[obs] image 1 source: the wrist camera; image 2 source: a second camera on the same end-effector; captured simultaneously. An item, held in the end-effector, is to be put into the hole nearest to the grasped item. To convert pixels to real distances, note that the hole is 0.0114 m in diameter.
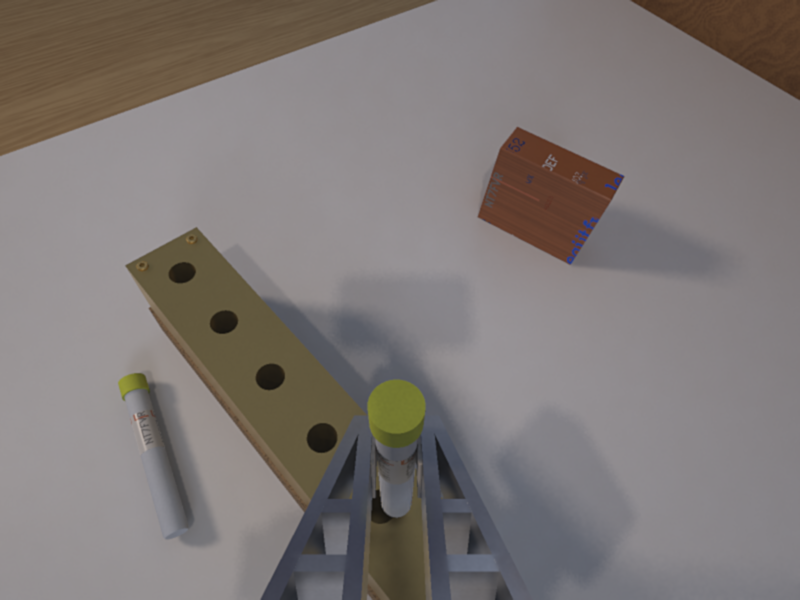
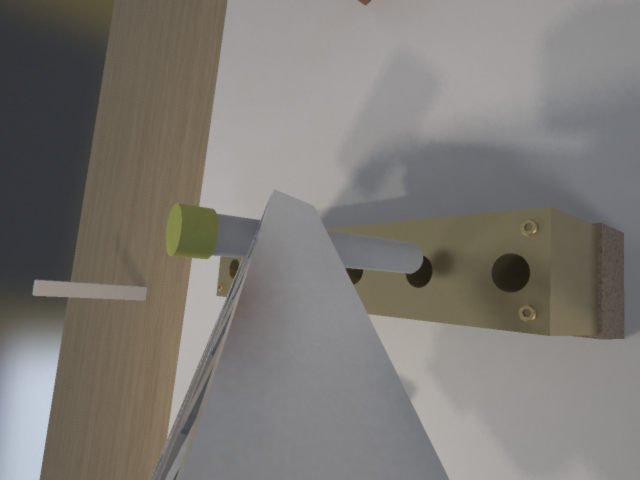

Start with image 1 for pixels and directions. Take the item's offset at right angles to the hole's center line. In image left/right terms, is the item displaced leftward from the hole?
No
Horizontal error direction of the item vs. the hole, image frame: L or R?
R
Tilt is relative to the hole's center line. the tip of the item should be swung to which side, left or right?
left
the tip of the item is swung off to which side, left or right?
right
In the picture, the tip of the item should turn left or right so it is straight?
left
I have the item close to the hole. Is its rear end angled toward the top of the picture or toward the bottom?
Top
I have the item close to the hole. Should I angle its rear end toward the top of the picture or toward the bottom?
Bottom
